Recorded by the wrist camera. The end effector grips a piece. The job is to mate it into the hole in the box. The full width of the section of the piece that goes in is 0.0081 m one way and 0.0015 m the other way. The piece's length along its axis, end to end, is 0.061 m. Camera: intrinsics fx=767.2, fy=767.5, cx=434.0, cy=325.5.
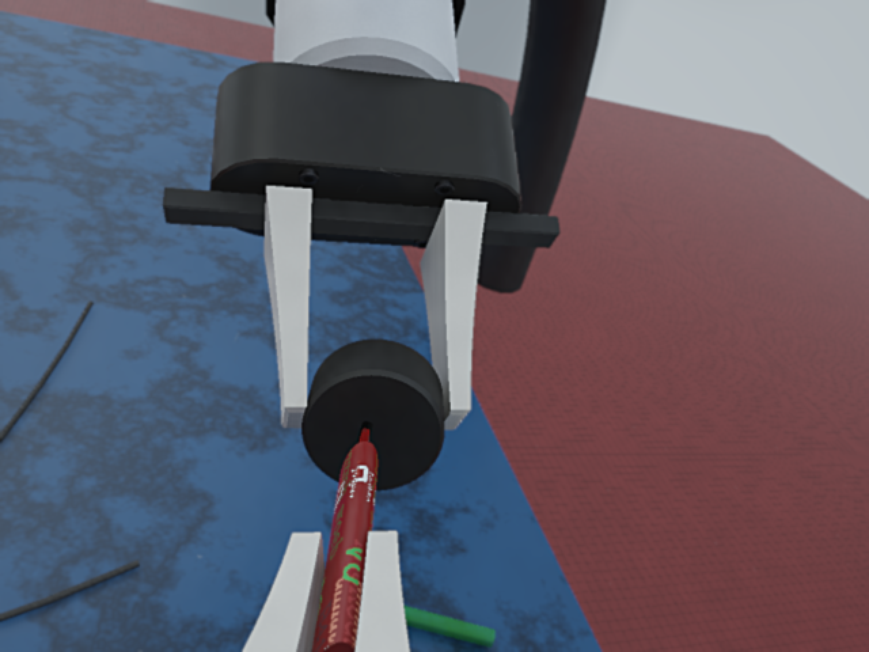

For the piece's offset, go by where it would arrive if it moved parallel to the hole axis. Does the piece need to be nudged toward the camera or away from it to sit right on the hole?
Away from it
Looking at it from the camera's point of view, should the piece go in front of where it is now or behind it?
behind
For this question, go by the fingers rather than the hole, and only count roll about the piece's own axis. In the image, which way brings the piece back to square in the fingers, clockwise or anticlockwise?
anticlockwise
